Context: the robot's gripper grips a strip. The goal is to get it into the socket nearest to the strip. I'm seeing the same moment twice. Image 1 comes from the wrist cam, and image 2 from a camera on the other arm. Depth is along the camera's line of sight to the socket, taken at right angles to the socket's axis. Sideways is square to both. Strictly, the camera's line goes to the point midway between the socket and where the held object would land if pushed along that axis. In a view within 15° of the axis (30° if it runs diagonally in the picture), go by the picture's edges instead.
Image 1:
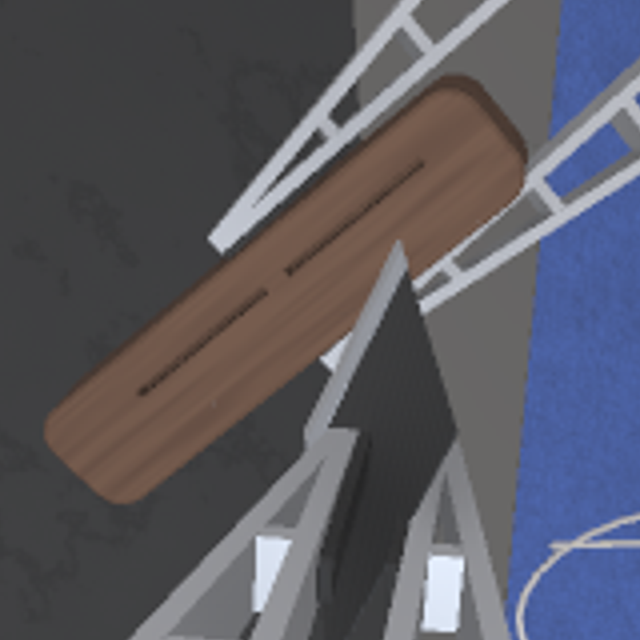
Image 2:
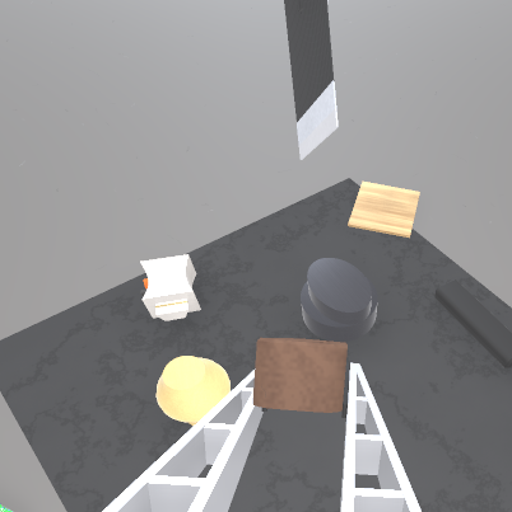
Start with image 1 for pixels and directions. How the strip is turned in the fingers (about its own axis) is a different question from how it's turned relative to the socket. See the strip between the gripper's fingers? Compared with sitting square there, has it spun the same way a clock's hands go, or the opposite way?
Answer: It has spun the same way as a clock's hands, by 21.2°.
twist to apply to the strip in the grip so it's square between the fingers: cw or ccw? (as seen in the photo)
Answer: ccw
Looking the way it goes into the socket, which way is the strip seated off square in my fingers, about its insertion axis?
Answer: Clockwise
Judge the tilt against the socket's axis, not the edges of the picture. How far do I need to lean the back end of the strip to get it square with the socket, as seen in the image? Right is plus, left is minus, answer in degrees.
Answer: -11.9°
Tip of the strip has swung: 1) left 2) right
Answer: 1
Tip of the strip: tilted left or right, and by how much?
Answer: Left by 11.9°
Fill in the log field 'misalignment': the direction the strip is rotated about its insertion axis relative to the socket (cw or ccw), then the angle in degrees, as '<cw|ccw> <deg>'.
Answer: ccw 23.2
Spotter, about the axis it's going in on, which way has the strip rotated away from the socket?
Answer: Counterclockwise
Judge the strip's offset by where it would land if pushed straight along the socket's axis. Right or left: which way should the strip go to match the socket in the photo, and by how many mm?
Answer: Left, 6.9 mm
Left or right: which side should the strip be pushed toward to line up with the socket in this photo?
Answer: left
